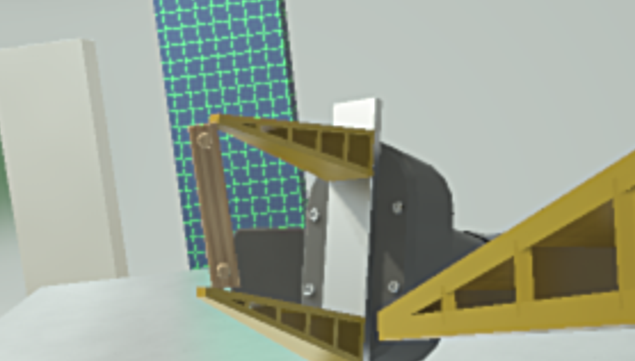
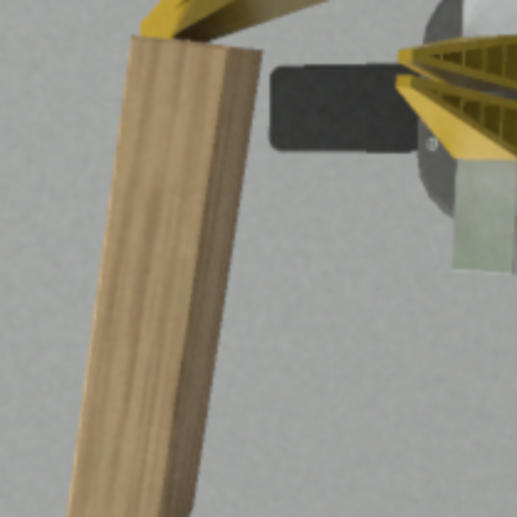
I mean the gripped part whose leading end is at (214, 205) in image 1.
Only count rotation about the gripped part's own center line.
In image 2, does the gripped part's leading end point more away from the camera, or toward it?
away

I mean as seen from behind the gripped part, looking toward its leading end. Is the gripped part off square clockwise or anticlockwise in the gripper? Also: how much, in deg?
13 degrees clockwise

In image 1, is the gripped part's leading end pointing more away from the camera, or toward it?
toward
